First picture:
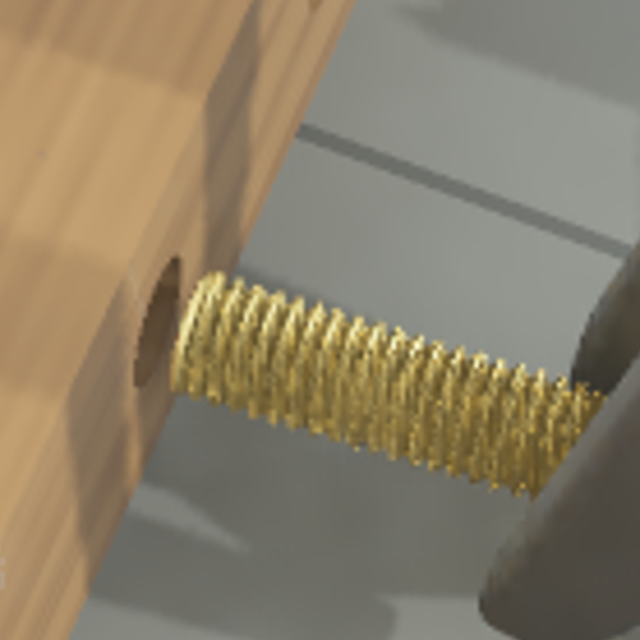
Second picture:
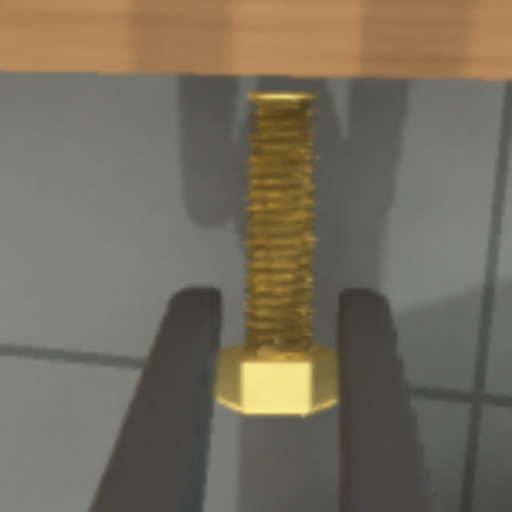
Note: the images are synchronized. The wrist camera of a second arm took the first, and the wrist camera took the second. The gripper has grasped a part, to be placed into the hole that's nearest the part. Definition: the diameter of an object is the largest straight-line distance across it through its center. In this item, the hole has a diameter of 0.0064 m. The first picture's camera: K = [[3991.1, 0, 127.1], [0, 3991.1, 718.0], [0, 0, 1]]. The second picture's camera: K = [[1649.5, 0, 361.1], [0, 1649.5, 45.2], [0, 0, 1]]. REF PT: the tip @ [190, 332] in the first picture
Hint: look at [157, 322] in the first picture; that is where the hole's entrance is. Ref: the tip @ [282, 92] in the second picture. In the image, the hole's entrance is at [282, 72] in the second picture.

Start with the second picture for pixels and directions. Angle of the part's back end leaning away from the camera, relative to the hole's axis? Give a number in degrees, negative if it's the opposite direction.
0
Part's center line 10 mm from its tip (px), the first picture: [398, 394]
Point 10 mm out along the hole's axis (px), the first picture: [364, 385]
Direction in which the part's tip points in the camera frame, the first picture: [-0.94, -0.30, 0.19]
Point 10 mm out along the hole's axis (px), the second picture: [280, 194]
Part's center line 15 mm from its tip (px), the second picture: [279, 274]
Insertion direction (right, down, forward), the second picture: [0.02, -1.00, 0.00]
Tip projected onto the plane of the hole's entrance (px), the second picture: [282, 72]
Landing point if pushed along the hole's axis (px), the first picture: [158, 322]
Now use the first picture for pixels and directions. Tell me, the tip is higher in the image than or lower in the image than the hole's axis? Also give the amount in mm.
0.0 mm
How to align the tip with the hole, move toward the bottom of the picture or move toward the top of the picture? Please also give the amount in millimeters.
0.0 mm
